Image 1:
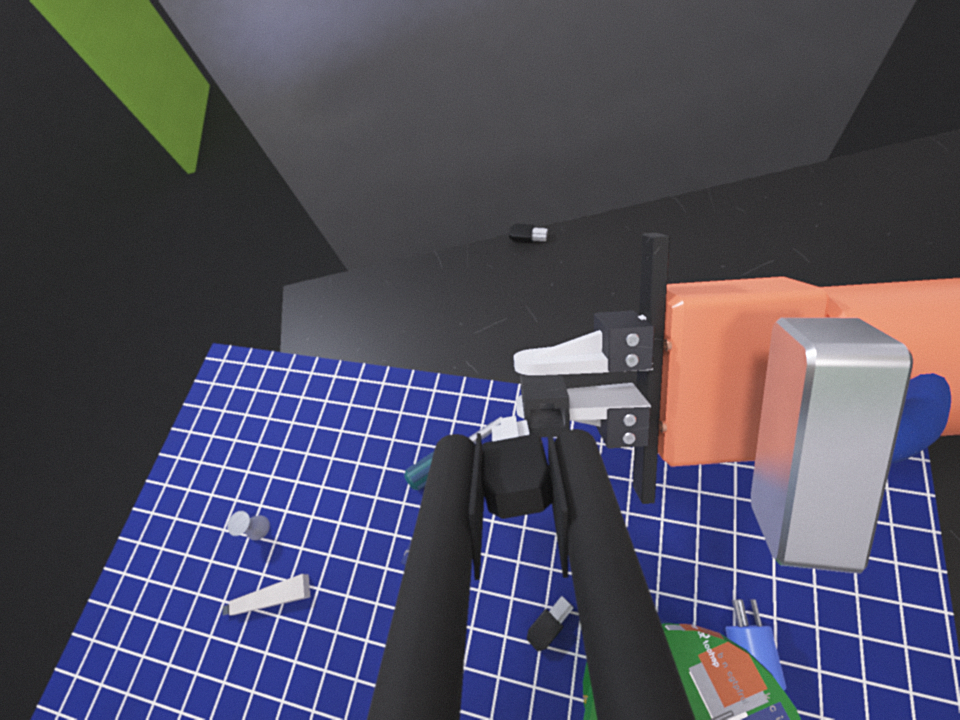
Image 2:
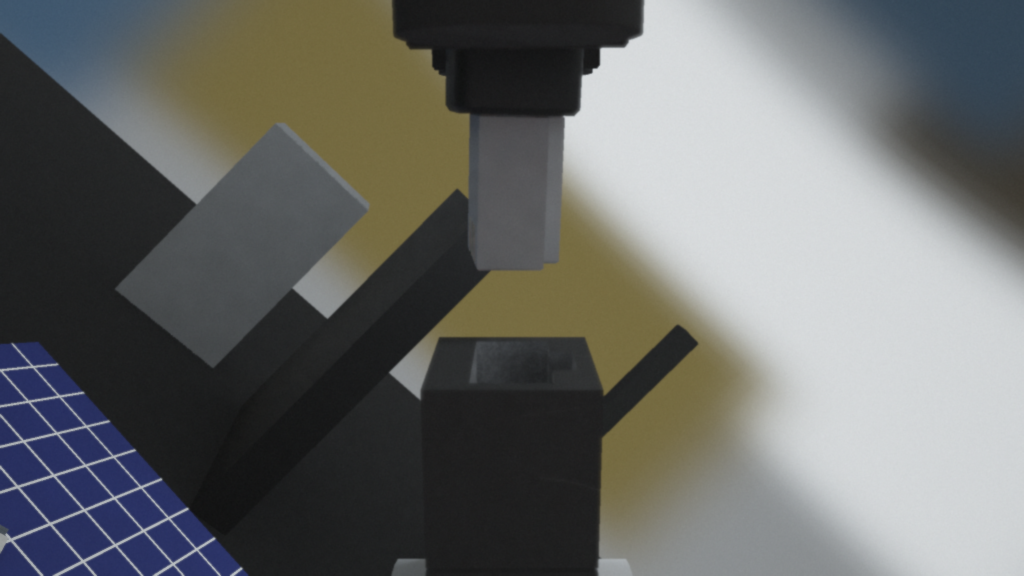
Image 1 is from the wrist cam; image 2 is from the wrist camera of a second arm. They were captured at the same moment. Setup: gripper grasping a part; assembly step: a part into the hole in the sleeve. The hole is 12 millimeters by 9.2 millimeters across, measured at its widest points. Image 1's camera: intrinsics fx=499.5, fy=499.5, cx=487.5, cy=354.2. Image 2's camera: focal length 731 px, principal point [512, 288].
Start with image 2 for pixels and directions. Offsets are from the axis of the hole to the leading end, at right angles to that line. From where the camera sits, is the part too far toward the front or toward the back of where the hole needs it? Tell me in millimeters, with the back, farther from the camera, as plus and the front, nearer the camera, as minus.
+13 mm

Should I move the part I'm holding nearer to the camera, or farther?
I should move it nearer.

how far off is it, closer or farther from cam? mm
farther, 13 mm

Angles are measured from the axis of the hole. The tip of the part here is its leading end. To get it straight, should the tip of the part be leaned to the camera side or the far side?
Lean it 2° to the camera side.

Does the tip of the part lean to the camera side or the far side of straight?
It leans to the far side, by 2°.

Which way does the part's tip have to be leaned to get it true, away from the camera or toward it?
Toward

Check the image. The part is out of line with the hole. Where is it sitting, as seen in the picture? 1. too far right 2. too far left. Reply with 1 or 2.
2

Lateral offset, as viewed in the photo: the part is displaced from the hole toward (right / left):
Left

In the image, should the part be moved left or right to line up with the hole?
Right

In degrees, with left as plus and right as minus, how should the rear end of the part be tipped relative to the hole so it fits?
+2°

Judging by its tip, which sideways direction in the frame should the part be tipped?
Right

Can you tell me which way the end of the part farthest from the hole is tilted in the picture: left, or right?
Right
